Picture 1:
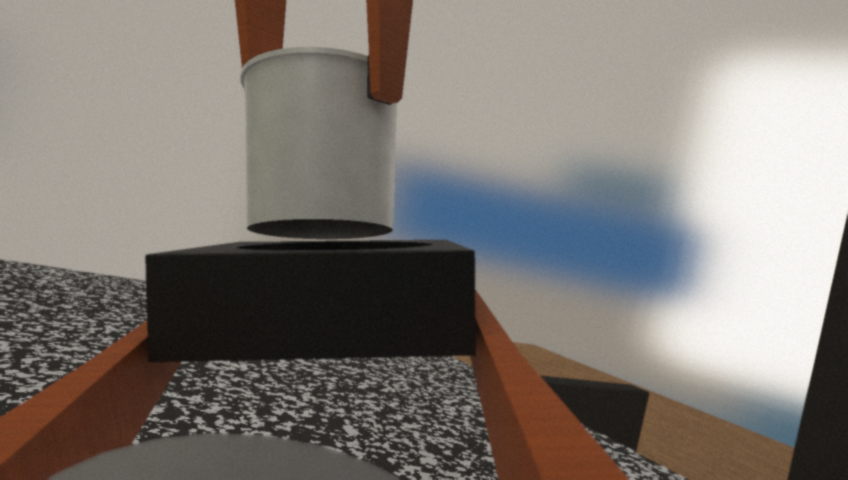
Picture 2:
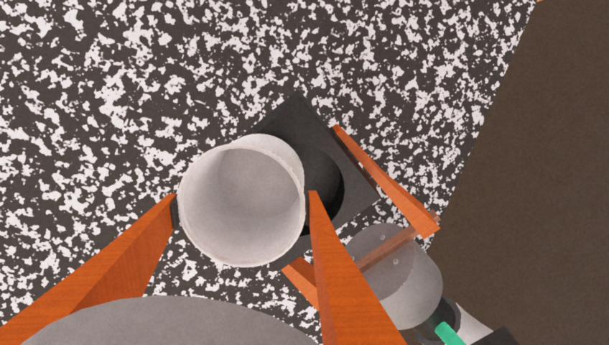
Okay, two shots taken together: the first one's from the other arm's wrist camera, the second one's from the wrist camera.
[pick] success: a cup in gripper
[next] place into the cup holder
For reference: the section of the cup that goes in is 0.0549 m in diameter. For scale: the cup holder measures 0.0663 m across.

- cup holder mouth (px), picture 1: (337,245)
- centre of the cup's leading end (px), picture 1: (321,230)
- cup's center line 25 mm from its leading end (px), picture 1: (322,166)
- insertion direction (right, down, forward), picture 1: [0.01, 1.00, 0.04]
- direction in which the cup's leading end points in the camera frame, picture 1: [0.01, 0.99, -0.12]
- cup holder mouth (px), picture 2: (293,192)
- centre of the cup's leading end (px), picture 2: (260,177)
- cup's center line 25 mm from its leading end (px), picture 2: (253,188)
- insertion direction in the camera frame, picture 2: [-0.04, -0.36, 0.93]
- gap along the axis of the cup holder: 4.8 mm
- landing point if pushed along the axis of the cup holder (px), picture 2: (260,174)
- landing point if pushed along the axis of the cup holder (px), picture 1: (321,242)
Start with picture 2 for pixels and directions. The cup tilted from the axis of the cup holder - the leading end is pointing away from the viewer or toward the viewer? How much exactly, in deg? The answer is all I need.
7° away
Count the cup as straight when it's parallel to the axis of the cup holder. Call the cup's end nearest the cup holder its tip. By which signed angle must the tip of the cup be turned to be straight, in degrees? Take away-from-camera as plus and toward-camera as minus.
-7°
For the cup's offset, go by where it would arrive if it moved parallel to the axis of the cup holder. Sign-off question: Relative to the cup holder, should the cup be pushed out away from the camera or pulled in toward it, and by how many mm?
Out away from the camera, 11.1 mm
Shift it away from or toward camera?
Away
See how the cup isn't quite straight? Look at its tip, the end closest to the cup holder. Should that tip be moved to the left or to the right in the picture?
Left
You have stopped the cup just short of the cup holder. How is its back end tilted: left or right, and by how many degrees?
Left, 6°
